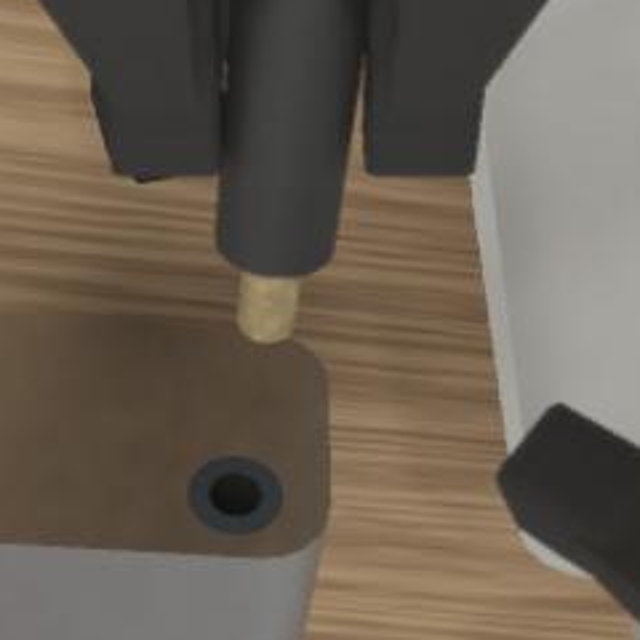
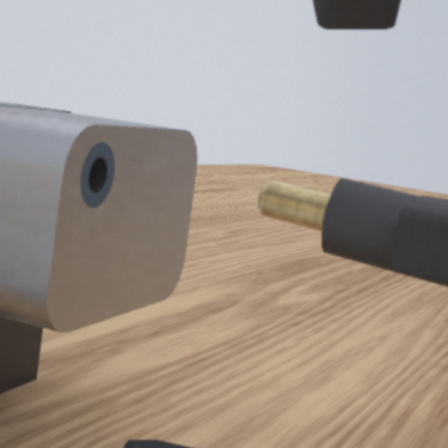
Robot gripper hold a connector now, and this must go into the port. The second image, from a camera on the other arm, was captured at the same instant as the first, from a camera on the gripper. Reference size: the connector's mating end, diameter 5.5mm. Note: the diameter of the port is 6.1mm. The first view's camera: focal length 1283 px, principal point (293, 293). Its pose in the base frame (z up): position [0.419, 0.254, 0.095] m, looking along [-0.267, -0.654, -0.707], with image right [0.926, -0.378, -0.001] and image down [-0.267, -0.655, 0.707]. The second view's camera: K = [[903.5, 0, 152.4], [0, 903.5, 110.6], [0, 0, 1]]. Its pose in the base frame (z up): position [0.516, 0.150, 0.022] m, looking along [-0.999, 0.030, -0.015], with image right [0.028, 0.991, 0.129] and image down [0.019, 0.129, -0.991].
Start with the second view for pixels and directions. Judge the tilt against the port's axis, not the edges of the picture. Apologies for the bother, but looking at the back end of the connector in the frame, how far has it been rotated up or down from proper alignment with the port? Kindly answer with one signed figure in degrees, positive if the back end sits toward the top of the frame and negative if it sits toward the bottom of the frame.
-4°

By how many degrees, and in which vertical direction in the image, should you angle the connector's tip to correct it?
4° down

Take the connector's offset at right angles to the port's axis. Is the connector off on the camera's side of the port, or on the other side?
the camera's side

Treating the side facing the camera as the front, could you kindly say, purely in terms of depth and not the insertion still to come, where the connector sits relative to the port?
In front of it
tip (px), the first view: (265, 329)
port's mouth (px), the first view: (235, 494)
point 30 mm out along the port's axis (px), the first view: (257, 310)
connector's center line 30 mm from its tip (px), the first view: (295, 57)
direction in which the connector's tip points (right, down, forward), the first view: [-0.10, 0.76, 0.65]
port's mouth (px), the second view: (98, 175)
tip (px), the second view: (262, 196)
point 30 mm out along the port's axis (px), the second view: (271, 206)
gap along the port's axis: 28.8 mm
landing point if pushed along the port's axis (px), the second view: (96, 167)
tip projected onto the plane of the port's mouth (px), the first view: (242, 504)

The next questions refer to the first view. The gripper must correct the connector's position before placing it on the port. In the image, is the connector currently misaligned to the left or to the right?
To the right

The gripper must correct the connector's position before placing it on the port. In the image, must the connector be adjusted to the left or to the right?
To the left
